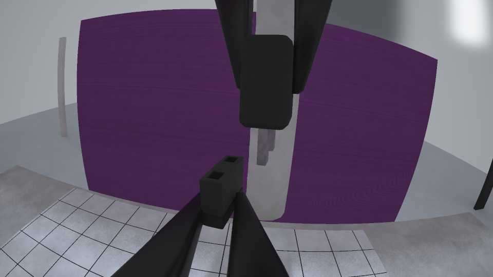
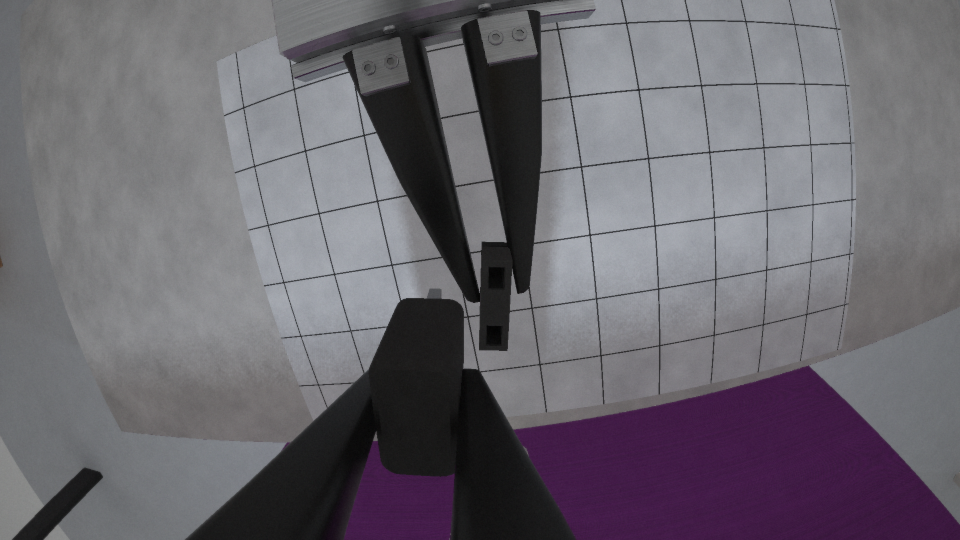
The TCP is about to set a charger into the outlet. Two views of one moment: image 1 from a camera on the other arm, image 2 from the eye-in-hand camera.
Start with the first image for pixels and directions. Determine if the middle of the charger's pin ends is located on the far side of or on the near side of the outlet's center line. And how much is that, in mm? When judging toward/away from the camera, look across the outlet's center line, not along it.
0 mm

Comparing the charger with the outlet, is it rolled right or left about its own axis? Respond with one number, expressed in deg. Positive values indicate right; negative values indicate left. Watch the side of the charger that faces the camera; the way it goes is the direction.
0

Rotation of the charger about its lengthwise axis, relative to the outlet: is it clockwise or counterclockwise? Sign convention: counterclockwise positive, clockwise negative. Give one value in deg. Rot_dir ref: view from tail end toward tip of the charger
0
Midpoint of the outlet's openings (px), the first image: [224, 166]
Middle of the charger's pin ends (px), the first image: [266, 156]
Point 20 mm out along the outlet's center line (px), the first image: [224, 127]
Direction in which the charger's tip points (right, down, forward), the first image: [-0.04, 0.97, 0.24]
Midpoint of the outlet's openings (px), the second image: [495, 307]
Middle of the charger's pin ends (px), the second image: [436, 326]
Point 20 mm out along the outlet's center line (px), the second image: [497, 333]
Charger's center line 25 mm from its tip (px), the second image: [428, 364]
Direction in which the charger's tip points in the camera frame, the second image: [-0.01, -0.32, 0.95]
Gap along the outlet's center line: 6 mm
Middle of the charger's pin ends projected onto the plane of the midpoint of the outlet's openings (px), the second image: [438, 318]
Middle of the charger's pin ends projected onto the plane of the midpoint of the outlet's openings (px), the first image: [265, 167]
